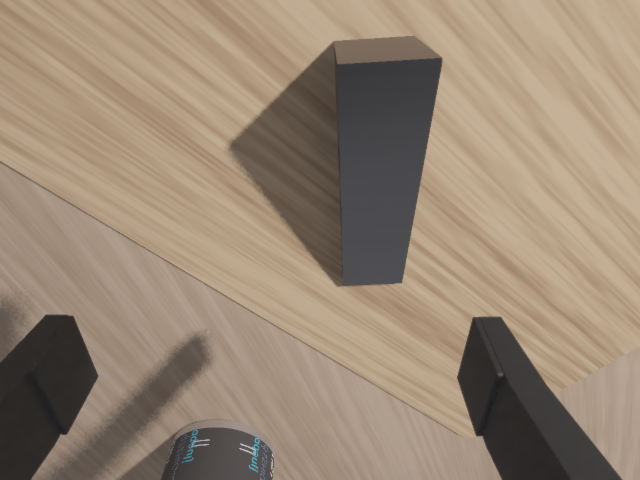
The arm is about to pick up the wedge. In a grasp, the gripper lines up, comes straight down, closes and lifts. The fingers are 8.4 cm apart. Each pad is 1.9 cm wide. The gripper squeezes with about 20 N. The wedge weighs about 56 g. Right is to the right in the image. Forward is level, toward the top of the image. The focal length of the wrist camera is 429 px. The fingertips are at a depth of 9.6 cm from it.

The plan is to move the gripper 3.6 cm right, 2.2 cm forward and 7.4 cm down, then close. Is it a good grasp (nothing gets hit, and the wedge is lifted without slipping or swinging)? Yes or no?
Yes

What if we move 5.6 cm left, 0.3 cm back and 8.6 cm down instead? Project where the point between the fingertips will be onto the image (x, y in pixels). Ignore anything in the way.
[152, 188]
